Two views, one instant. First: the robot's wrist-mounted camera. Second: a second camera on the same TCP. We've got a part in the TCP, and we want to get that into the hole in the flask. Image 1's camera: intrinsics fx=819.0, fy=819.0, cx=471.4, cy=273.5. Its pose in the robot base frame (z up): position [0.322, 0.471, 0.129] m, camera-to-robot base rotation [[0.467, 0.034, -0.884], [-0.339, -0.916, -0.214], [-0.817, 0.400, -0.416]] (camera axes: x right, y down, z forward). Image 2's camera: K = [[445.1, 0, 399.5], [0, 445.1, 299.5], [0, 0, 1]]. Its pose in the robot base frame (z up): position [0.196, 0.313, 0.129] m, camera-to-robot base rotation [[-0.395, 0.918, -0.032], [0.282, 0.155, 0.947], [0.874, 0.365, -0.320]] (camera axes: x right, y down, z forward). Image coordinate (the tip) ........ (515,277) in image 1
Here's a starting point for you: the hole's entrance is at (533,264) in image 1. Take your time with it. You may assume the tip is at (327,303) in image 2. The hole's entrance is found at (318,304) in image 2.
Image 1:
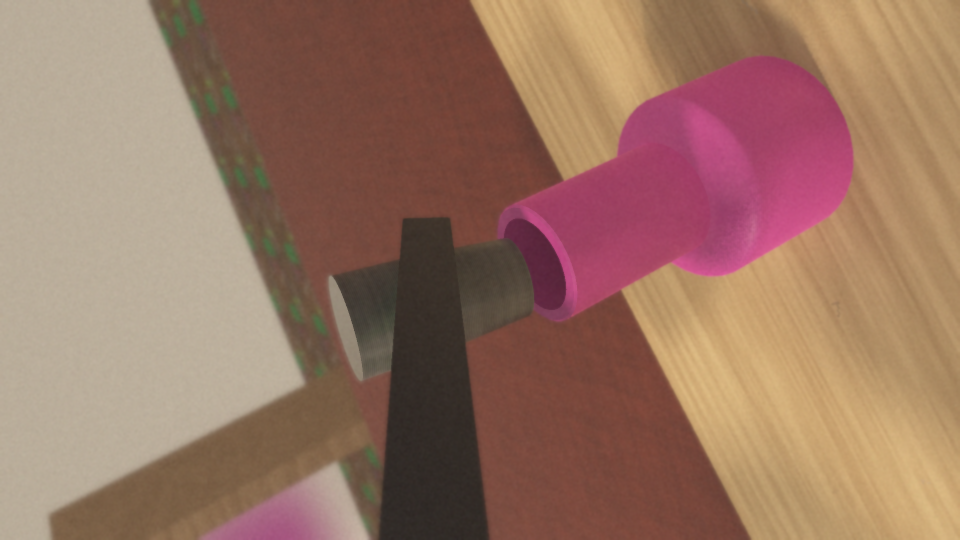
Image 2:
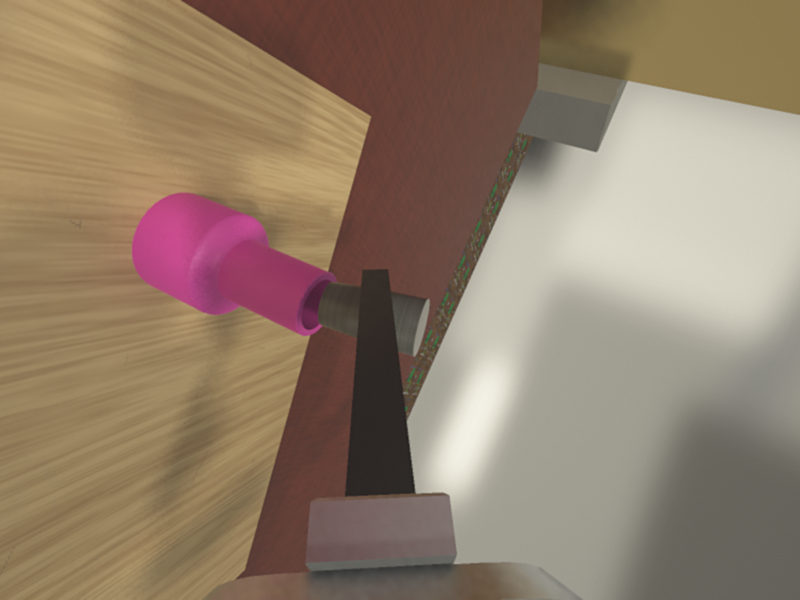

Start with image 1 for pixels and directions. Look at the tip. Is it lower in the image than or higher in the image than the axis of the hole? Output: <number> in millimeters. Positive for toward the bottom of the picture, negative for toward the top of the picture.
0.6
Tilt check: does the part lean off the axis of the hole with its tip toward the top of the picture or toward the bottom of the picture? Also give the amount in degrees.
9.6° down
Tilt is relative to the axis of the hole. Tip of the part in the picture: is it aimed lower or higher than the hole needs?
lower
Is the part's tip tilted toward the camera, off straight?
Yes.
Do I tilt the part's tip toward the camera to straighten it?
No.
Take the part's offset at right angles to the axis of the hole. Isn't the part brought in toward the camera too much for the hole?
No
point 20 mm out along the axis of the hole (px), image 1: (436,313)
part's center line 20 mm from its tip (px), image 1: (406,310)
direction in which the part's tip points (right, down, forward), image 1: [0.92, -0.27, 0.30]
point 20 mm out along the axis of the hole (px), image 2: (372,329)
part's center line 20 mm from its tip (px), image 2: (388,319)
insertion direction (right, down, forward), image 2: [-0.87, -0.36, 0.32]
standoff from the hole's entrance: 3.3 mm
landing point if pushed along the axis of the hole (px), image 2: (319,299)
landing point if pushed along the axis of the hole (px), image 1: (530,269)
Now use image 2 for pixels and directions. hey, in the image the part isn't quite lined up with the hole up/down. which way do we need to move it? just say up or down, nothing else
down
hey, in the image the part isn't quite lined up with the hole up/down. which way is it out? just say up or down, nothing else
up
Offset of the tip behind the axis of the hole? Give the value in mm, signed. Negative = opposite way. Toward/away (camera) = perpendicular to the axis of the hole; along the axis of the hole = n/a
-1.1
